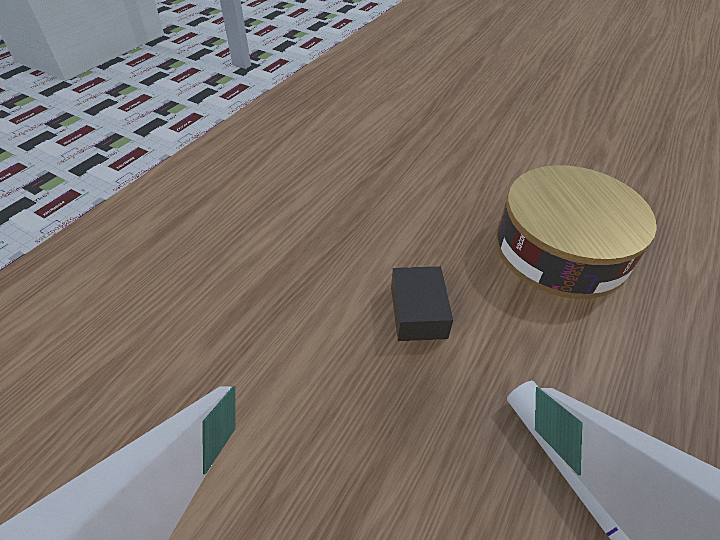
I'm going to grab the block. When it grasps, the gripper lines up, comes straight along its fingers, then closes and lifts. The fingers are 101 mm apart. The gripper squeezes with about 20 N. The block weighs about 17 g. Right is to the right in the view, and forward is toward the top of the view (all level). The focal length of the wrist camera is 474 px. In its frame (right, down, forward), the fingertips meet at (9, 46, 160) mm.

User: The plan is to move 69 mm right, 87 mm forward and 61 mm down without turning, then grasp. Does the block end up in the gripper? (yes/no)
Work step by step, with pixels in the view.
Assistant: Open fingertips: (407, 310) and (588, 311)
Their height above the table: 10 mm
Way in: a finger hits the block at (402, 322).
Answer: no
